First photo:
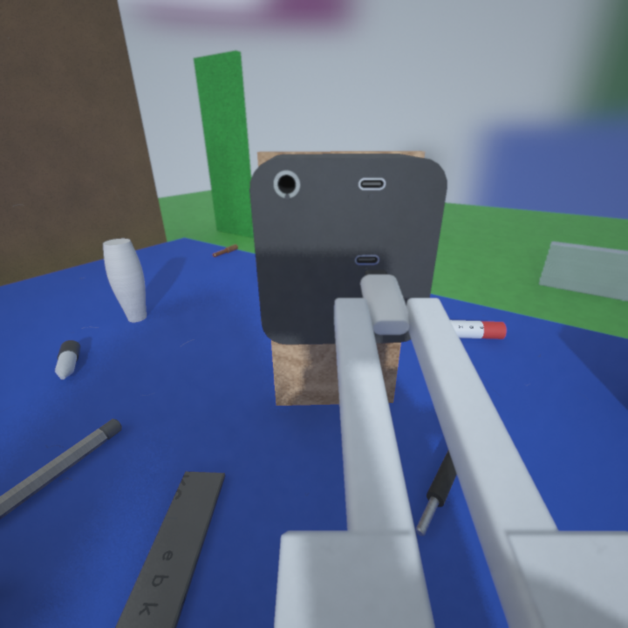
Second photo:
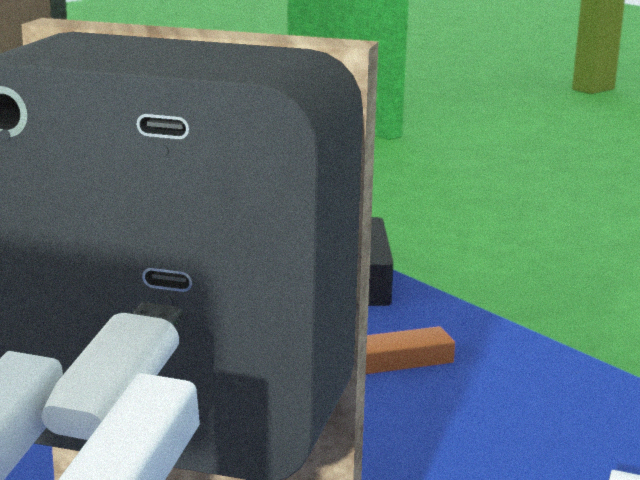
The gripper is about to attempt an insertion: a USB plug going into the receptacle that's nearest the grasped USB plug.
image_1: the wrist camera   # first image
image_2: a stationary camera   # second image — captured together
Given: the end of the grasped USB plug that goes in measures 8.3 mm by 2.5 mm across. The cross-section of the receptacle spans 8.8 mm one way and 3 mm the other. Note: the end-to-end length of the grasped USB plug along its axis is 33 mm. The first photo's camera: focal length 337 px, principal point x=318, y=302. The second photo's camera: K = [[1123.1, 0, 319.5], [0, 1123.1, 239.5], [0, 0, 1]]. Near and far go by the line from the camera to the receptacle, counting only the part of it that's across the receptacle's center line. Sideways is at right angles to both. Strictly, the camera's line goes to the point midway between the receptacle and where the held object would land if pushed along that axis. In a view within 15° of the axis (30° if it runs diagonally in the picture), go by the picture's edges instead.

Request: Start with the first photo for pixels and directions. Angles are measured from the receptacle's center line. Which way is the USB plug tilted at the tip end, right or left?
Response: Right

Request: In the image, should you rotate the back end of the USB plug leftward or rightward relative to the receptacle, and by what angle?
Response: Rightward, 6°

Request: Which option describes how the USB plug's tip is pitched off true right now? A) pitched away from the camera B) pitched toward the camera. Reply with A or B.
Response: B

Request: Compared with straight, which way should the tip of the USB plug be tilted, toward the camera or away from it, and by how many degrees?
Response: Away from the camera, 7°

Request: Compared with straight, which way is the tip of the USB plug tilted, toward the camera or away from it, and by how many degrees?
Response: Toward the camera, 7°

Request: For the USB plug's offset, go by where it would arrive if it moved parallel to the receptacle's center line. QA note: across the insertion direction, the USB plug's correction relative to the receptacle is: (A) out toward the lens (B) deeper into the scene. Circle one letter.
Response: A

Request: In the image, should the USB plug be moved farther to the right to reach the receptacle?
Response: No
